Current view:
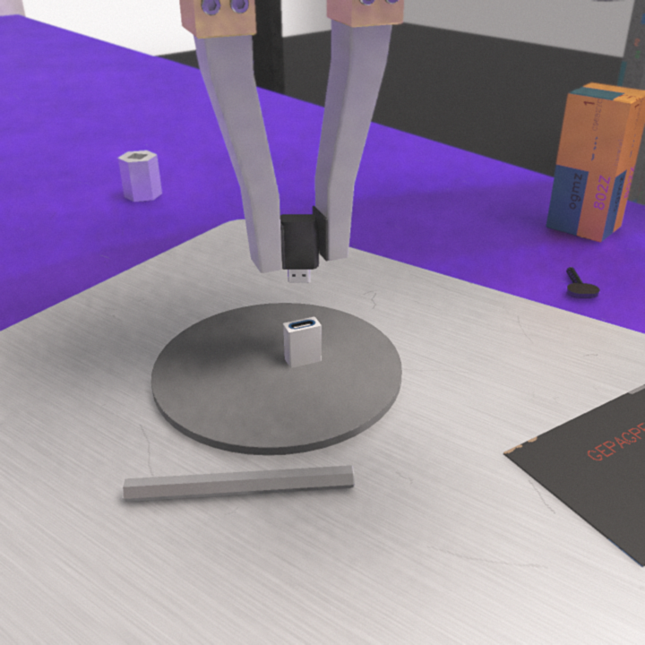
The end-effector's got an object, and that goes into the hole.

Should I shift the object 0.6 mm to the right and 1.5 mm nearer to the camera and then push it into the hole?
No. Turn the object 23 deg anticlockwise, as seen from its rear end. Then make that move, and push it straight in.
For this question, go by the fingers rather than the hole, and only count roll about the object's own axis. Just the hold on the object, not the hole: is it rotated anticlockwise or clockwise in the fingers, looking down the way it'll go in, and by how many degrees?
Clockwise, 23°
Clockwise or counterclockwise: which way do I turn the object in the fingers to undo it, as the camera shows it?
counterclockwise
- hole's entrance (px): (302, 324)
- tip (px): (299, 281)
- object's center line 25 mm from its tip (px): (297, 218)
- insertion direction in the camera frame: [0.01, 0.85, 0.52]
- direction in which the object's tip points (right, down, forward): [0.01, 0.85, 0.52]
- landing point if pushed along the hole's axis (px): (300, 322)
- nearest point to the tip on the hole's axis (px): (300, 283)
